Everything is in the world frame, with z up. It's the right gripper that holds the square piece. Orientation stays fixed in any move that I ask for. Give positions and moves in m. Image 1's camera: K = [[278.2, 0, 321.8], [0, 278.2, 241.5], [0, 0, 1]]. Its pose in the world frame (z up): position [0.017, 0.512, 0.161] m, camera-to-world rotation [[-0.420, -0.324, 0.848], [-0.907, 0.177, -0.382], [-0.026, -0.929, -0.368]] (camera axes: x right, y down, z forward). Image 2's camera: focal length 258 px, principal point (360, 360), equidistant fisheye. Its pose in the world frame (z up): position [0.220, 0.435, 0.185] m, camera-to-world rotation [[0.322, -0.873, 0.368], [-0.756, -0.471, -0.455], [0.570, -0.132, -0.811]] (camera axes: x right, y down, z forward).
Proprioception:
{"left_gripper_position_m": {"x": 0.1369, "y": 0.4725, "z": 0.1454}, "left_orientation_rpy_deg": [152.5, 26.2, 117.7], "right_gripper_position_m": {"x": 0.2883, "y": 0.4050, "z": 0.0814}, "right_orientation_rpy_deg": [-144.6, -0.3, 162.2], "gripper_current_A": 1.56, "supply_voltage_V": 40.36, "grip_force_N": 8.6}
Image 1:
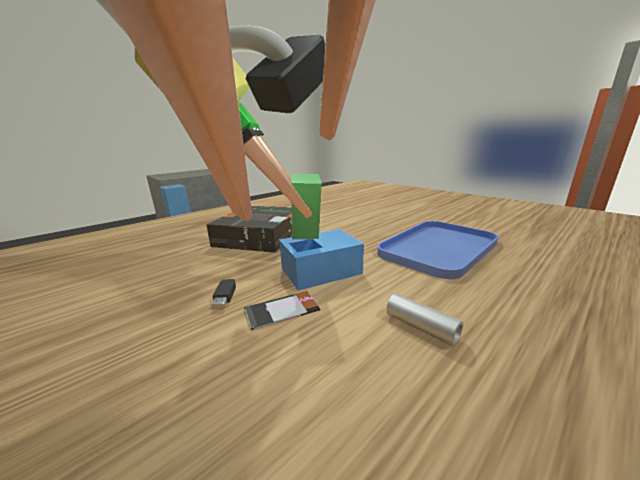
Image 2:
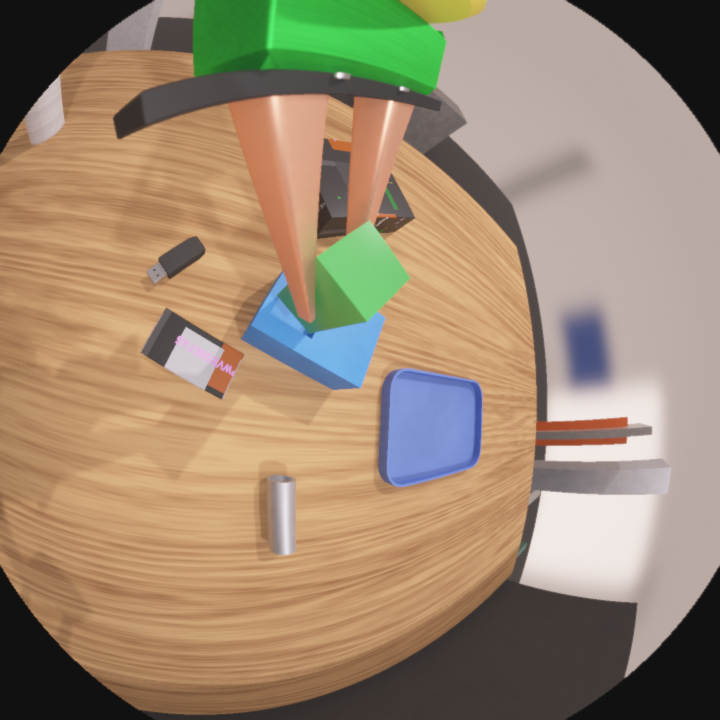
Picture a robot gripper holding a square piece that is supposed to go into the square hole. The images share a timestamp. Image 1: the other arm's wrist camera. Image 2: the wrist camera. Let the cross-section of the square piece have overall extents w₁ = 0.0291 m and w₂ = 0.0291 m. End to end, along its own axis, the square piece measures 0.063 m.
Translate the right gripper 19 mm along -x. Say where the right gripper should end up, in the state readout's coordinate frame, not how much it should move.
{"x": 0.2693, "y": 0.4050, "z": 0.0814}
